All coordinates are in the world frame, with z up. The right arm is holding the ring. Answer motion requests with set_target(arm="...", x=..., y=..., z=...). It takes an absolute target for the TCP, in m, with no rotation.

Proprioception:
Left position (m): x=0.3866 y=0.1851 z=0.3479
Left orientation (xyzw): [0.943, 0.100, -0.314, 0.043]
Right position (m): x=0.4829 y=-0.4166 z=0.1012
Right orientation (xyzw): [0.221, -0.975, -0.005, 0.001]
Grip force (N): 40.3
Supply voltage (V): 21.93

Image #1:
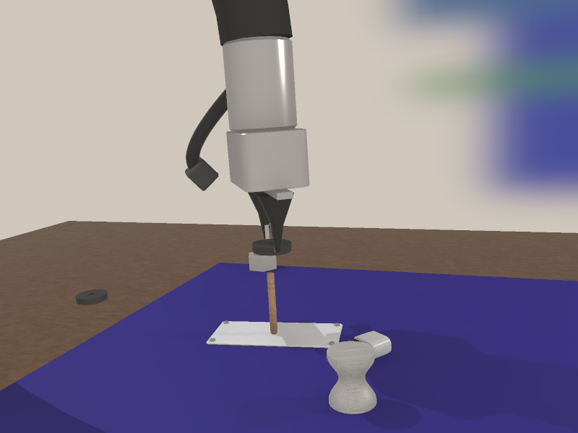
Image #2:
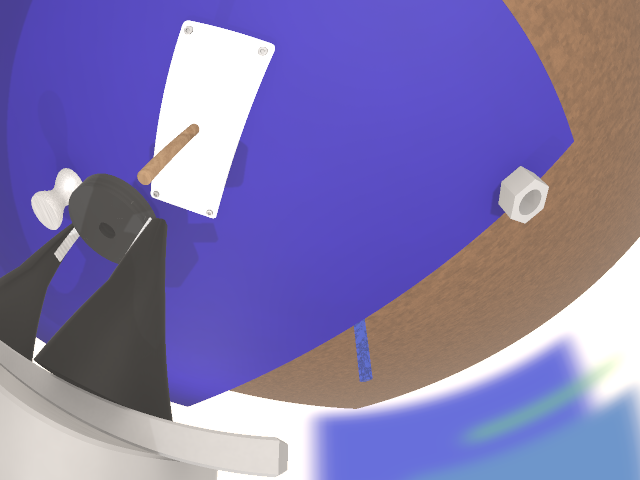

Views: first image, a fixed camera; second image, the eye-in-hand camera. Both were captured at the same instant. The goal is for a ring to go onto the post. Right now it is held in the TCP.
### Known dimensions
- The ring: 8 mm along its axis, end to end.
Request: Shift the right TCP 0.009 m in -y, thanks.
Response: set_target(arm="right", x=0.4829, y=-0.4256, z=0.1012)
